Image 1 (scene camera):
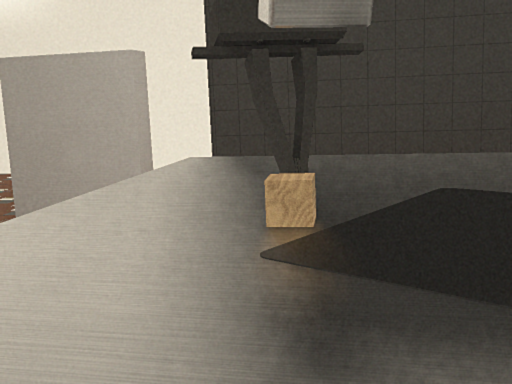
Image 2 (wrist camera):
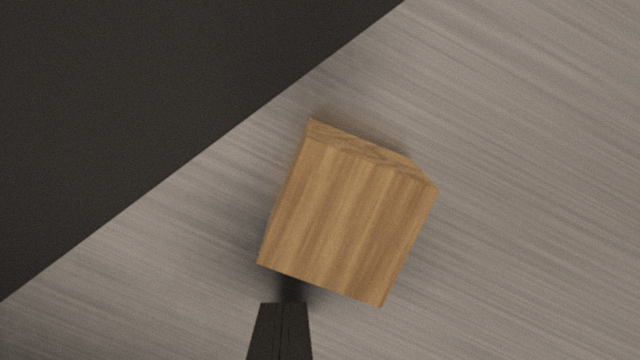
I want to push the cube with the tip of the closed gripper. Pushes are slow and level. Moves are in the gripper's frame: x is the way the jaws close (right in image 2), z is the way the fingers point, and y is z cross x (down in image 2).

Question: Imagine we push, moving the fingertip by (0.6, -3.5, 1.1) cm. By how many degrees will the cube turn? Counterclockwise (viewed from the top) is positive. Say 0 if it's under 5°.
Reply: -38

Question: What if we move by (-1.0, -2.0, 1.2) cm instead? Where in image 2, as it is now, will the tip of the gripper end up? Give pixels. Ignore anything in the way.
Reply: (245, 242)

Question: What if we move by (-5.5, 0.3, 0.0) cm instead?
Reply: (79, 337)
